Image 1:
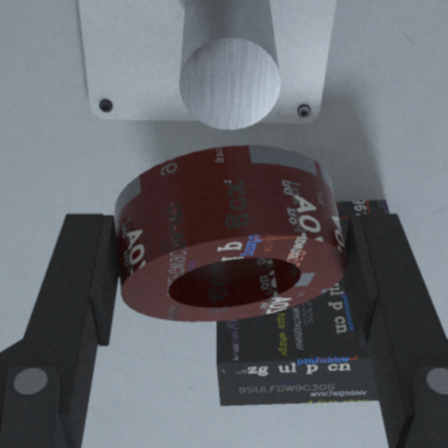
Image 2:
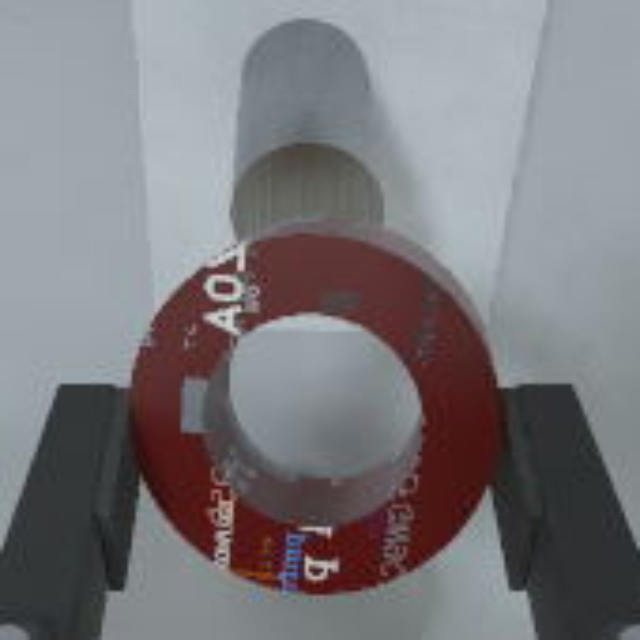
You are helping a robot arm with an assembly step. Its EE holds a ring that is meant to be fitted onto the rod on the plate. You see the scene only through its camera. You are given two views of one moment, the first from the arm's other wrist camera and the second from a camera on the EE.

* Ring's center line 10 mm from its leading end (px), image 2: (317, 407)

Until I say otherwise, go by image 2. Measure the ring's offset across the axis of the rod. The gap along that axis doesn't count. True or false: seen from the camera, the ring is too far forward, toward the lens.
True

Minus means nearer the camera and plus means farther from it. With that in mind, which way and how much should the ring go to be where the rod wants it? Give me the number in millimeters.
+1.1 mm
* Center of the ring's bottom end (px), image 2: (325, 386)
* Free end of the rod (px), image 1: (229, 86)

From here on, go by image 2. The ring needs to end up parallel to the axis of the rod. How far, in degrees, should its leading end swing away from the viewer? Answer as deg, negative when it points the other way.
-24

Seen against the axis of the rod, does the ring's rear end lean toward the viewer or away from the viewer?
Toward
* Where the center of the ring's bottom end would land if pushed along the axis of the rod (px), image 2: (319, 208)
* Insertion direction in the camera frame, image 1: [0.00, -0.70, 0.72]
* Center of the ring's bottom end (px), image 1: (223, 203)

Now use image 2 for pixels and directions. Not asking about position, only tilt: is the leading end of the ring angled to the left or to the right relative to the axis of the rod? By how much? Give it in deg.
6 deg right

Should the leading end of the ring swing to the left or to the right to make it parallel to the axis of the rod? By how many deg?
6 deg left
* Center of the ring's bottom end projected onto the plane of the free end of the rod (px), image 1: (221, 90)
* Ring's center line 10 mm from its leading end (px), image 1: (229, 249)
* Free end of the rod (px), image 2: (307, 214)

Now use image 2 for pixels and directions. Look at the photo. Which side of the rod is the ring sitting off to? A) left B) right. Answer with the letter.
B

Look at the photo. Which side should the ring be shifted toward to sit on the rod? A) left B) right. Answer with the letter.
A
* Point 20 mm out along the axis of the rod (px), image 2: (308, 285)
